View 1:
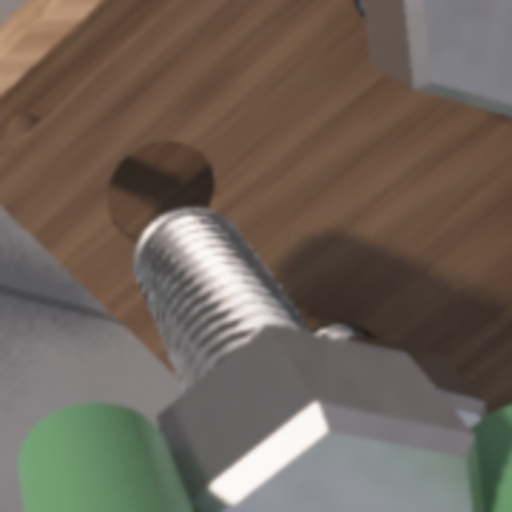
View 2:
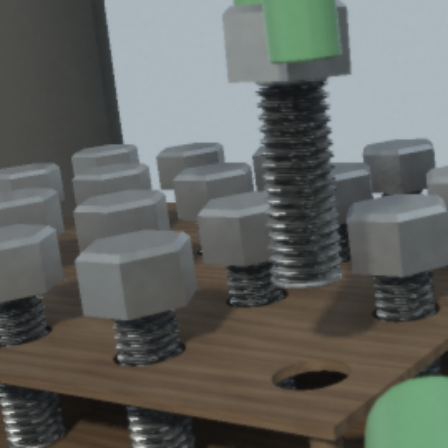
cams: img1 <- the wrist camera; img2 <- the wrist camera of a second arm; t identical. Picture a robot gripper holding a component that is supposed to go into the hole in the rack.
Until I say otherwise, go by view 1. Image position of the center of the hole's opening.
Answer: [162, 194]
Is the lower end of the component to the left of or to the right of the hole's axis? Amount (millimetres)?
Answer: left, 0.9 mm
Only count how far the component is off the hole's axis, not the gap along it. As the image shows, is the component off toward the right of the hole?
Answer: No
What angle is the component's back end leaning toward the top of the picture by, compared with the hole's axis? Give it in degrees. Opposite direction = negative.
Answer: -2
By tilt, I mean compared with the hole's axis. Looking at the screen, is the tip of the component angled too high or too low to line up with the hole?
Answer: Too high
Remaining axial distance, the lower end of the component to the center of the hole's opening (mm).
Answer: 16.4 mm
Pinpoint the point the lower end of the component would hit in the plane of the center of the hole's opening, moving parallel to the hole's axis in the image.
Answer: [154, 202]
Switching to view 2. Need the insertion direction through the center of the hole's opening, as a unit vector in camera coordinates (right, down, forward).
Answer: [0.10, 0.98, 0.19]
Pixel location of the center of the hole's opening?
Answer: [311, 374]
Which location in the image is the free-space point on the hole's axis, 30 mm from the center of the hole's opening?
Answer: [290, 198]
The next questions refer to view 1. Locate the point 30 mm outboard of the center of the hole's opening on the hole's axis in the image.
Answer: [233, 304]
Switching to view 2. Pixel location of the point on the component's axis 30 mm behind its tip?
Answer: [292, 96]
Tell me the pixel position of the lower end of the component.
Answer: [307, 280]
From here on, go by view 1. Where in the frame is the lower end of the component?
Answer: [188, 256]
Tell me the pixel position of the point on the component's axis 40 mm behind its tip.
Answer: [323, 501]
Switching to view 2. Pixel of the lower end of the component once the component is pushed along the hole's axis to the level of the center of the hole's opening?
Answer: [318, 375]
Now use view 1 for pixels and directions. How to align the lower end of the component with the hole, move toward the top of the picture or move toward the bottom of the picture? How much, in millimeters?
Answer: up, 1.0 mm
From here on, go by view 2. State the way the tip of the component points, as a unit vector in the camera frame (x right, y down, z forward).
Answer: [0.07, 0.98, 0.18]
